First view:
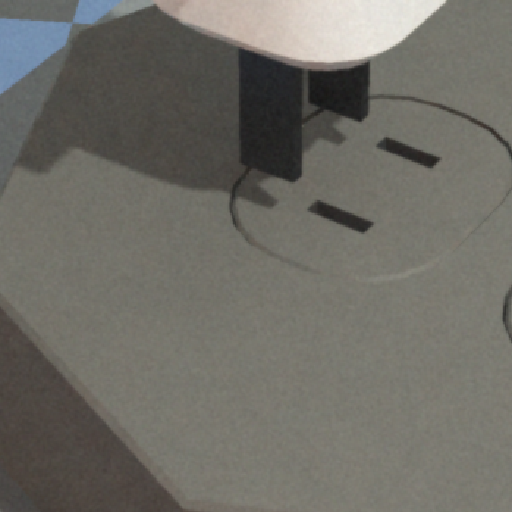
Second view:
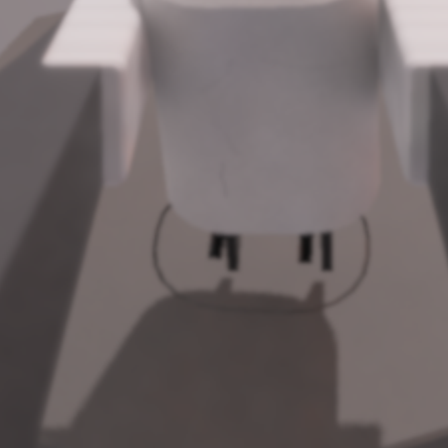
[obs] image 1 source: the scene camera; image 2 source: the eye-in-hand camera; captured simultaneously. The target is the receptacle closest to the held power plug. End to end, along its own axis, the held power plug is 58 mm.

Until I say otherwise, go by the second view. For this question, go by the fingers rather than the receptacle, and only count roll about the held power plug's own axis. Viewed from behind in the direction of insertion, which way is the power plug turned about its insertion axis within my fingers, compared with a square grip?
Clockwise

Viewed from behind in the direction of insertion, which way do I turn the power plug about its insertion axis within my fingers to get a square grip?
Anticlockwise

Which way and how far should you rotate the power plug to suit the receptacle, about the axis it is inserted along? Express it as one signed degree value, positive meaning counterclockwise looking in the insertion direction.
-2°

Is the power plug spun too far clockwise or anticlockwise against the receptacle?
anticlockwise

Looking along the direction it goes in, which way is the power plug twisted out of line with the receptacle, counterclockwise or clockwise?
It's twisted 2° counterclockwise out of line.

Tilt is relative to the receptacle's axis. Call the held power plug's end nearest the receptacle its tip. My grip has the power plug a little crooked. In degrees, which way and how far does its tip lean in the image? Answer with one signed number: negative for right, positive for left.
-2°

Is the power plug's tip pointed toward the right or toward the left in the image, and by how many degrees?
Toward the right, 2°

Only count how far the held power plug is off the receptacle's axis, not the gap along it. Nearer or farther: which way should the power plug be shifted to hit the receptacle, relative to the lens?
Farther

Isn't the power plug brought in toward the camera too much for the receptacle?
Yes

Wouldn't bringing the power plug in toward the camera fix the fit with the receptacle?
No

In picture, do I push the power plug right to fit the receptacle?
No
